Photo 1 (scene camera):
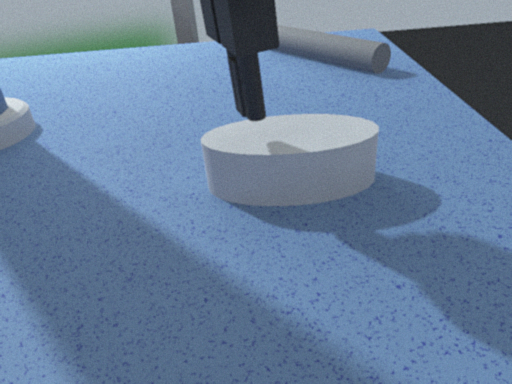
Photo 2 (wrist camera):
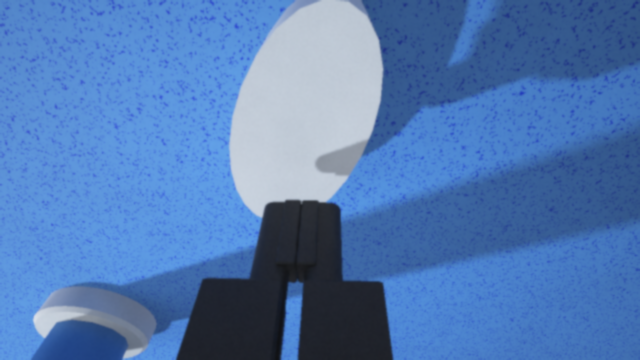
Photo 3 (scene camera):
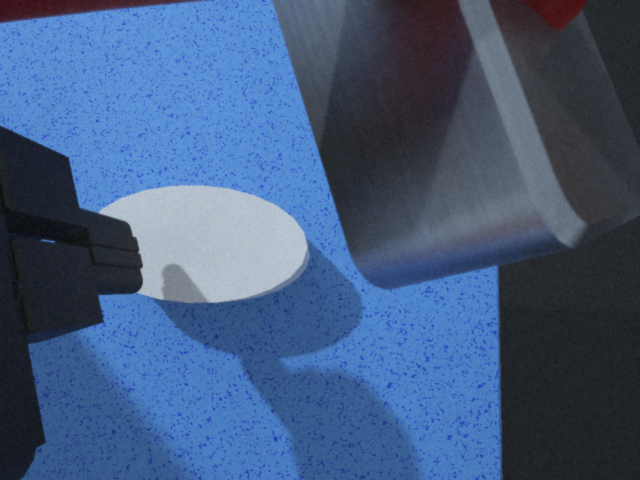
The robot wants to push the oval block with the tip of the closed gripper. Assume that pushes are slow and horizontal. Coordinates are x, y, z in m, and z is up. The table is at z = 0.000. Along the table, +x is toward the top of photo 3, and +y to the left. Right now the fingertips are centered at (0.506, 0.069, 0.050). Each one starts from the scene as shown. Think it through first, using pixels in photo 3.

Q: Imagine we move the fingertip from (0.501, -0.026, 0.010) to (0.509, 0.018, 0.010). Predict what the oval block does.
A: Center of mass: (205, 247)
Path: (357, 273) to (269, 258)
The line of the push goes through the center of mass.
That leaves almost no lever to turn it.
Answer: It slides along with almost no turn.

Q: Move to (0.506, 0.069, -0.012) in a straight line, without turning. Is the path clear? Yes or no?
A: Path of the gripper's tip: (126, 256) to (184, 267)
Height above the table: 0.050 m to -0.012 m
After 0.018 m, a finger hits the oval block at (137, 276).
Answer: No
